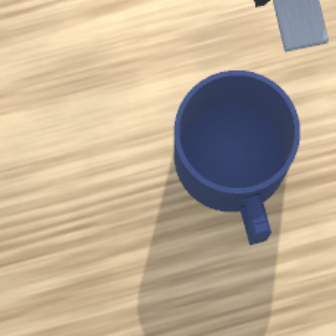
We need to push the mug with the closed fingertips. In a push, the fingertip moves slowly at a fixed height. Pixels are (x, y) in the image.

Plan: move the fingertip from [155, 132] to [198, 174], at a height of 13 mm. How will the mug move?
It slides, and turns counterclockwise by about 30° (seen from above).
